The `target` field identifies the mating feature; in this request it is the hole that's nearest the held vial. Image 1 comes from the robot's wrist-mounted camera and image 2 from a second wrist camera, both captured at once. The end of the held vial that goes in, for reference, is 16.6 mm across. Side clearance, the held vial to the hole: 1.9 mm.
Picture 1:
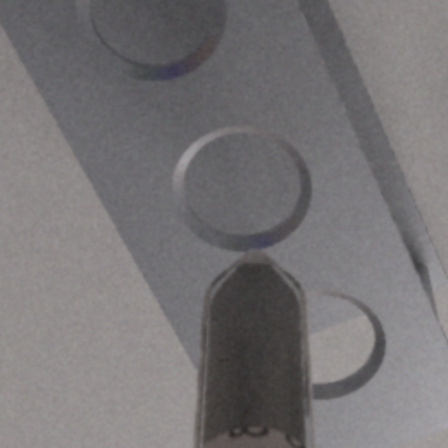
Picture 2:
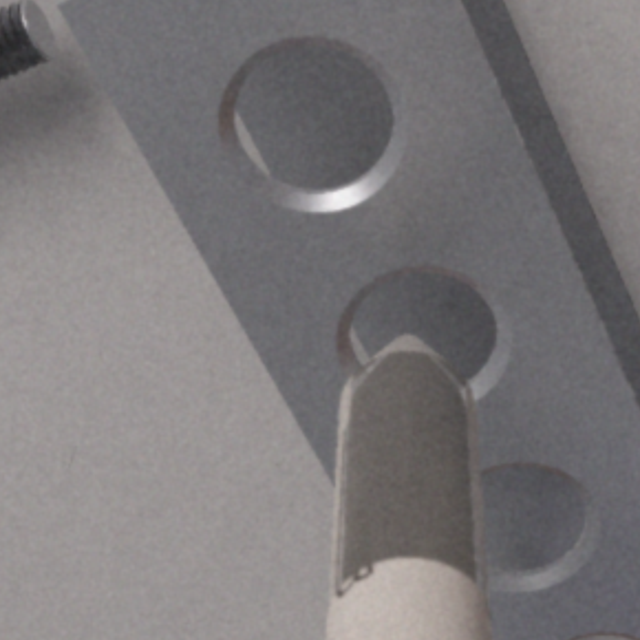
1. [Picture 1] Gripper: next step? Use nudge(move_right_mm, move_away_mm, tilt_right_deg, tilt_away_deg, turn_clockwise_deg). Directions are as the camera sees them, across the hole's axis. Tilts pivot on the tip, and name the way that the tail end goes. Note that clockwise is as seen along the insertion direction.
nudge(-2.5, -6.6, 0, -2, 0)
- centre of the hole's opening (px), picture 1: (242, 190)
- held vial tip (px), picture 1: (255, 259)
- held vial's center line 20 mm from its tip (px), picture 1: (255, 326)
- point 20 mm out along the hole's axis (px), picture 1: (240, 246)
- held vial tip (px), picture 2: (407, 348)
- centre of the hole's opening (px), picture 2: (423, 343)
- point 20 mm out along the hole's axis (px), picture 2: (425, 424)
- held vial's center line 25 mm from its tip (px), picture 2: (408, 455)
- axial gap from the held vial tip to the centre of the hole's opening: 12.3 mm
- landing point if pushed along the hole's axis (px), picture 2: (406, 300)
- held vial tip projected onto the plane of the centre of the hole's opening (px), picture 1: (255, 224)
